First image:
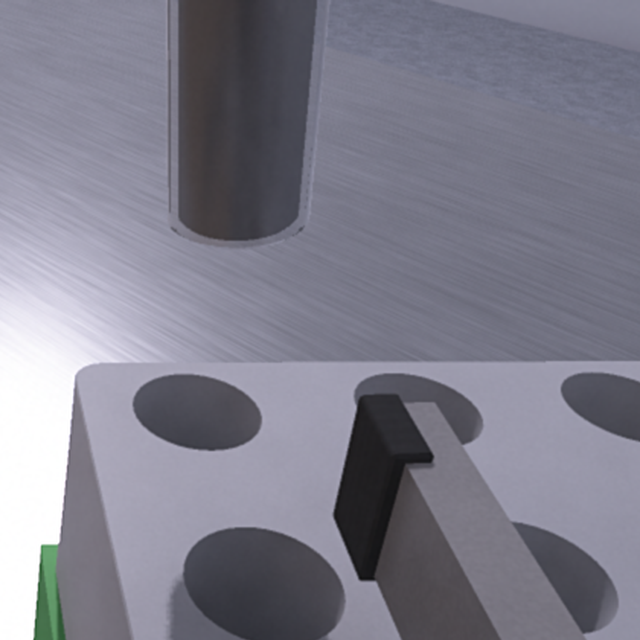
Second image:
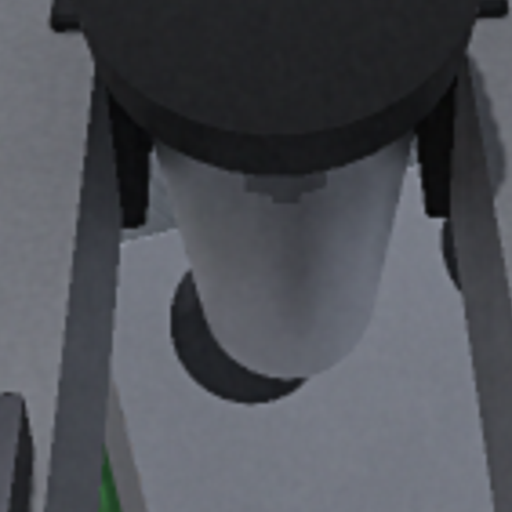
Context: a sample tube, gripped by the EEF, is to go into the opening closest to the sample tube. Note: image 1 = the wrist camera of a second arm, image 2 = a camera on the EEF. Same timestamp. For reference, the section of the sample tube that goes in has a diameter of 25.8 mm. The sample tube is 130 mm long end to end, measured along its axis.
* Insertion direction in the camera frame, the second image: [-0.14, 0.38, 0.91]
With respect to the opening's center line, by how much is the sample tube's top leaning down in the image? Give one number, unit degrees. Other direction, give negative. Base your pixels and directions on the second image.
+1
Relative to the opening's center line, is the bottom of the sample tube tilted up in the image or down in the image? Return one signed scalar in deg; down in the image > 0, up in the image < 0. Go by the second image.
-1
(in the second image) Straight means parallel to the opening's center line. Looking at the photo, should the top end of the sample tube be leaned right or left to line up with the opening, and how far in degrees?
Right, 9°
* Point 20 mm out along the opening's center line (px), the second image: (265, 298)
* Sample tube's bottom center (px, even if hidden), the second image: (288, 291)
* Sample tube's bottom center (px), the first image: (237, 221)
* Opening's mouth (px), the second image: (250, 321)
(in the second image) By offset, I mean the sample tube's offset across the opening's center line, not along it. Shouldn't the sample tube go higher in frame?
Yes
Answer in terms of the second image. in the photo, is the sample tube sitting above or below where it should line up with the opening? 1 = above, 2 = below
2
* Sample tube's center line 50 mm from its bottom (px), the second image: (285, 208)
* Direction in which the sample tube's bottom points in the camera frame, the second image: [0.01, 0.38, 0.93]
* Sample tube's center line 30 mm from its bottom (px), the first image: (244, 51)
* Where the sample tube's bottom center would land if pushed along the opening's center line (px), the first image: (195, 421)
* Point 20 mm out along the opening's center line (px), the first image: (213, 332)
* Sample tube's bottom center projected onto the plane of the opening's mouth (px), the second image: (250, 346)
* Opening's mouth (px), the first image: (197, 410)
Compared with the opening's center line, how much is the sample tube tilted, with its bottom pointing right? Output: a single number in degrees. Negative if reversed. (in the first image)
+9
